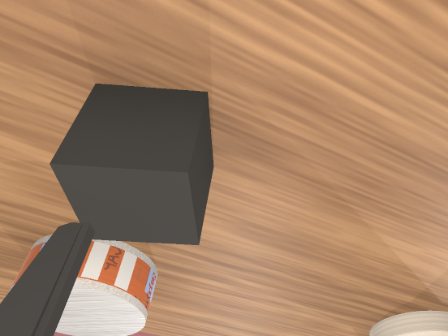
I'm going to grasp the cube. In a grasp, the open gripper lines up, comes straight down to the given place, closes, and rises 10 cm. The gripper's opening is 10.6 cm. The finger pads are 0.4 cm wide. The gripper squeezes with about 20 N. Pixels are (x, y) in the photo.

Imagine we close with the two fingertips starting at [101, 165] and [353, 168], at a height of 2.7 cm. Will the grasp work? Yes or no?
No
